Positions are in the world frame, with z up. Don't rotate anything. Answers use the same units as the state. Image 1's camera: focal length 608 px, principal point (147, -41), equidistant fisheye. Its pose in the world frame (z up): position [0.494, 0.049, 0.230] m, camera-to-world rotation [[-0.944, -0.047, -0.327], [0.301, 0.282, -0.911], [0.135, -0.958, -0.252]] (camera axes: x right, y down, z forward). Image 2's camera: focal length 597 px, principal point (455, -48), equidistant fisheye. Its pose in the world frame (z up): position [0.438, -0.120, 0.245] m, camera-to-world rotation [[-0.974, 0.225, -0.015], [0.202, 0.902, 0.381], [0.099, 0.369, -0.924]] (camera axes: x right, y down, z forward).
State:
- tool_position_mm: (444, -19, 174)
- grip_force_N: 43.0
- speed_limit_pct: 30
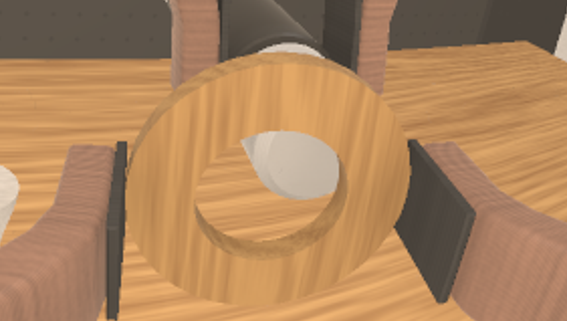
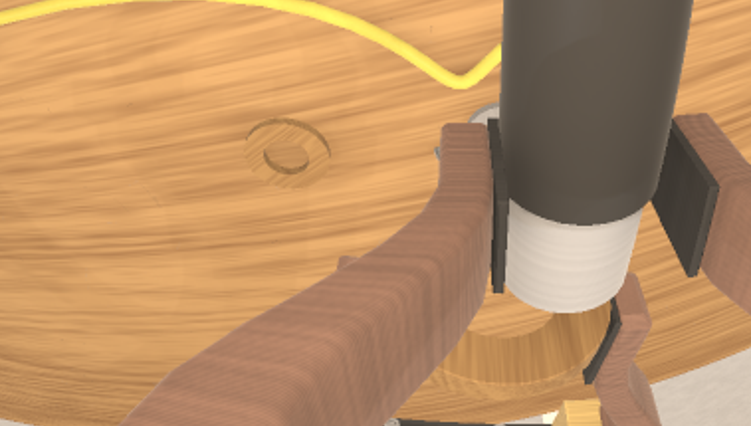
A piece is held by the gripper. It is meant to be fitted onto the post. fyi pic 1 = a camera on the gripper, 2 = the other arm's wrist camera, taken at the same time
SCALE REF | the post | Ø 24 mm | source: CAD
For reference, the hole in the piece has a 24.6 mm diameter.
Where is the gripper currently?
(444, -19, 174)
